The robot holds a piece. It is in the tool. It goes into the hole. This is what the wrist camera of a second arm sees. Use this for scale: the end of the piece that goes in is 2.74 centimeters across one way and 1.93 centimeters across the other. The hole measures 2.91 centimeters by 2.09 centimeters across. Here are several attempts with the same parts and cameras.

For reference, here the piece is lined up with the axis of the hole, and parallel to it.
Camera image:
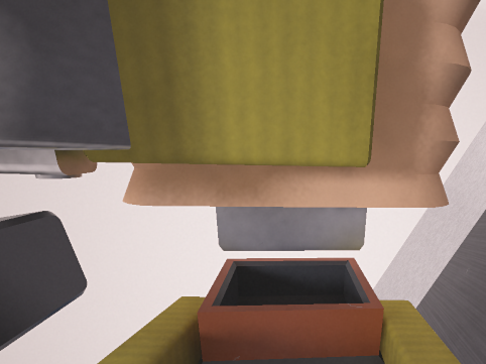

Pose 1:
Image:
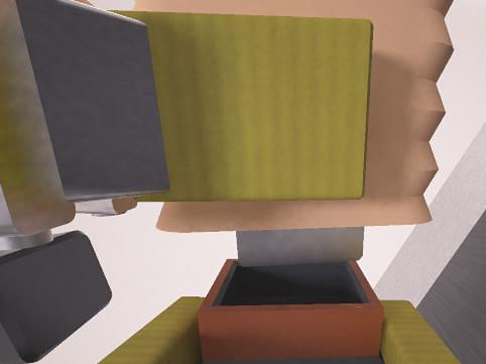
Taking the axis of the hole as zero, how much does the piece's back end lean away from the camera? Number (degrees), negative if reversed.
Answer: 1

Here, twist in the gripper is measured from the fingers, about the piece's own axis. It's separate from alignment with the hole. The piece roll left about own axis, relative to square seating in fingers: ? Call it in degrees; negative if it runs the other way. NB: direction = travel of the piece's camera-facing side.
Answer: -4

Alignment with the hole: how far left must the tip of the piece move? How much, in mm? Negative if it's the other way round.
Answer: 1.4

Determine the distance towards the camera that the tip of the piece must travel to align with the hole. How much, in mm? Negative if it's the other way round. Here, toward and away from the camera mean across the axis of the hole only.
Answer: 7.2

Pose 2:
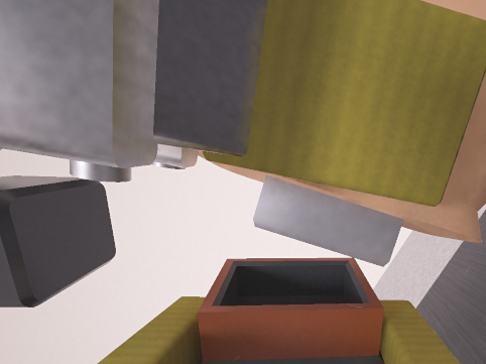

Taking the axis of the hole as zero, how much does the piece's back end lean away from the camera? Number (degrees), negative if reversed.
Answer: 13

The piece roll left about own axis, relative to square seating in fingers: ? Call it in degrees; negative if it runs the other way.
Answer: 8

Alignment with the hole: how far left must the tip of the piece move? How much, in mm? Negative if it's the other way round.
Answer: 5.8

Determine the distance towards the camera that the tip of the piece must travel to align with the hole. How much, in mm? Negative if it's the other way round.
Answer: 0.3

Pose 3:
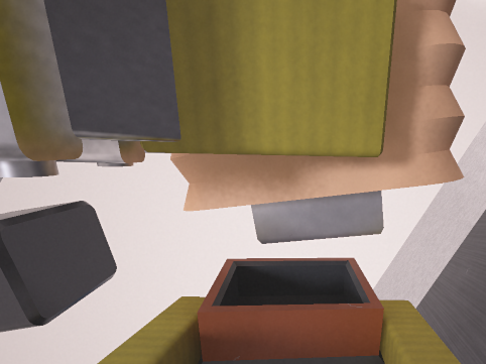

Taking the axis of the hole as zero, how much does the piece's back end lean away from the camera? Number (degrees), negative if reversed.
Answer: 2

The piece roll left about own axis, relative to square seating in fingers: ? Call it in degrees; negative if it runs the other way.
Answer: 13

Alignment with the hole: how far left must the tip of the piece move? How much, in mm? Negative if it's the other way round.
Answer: 7.3

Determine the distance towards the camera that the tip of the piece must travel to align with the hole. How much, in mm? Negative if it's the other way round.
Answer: 7.3

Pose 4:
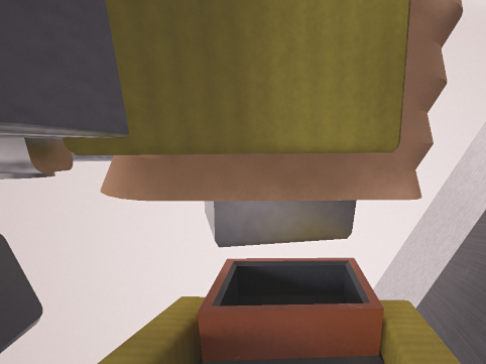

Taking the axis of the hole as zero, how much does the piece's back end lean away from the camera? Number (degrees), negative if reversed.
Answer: -2

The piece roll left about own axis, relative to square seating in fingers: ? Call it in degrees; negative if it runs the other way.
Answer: -10

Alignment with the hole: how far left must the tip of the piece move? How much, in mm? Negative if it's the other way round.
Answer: -3.8

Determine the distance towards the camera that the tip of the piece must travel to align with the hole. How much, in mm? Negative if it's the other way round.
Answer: 0.4

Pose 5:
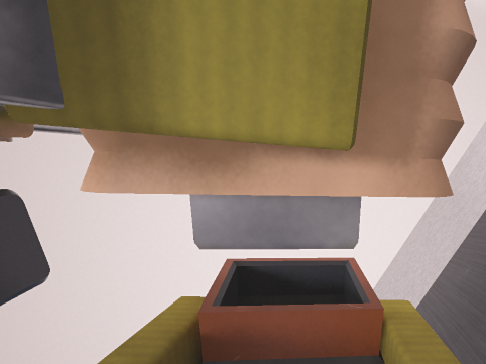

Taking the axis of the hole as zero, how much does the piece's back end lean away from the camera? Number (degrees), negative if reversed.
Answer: 3

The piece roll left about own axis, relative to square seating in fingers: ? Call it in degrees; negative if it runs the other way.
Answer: 0

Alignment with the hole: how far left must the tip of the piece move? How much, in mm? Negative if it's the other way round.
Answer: -2.7

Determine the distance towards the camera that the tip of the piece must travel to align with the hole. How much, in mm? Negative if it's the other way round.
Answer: -5.8

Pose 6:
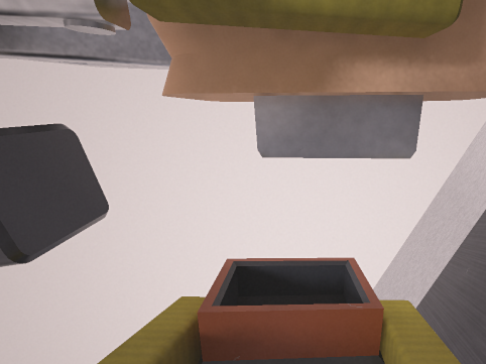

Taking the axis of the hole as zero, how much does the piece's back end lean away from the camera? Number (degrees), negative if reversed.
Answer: -6

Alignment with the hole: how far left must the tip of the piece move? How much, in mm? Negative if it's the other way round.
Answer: 8.7

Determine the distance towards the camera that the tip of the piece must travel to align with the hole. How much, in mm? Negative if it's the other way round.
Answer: 0.9
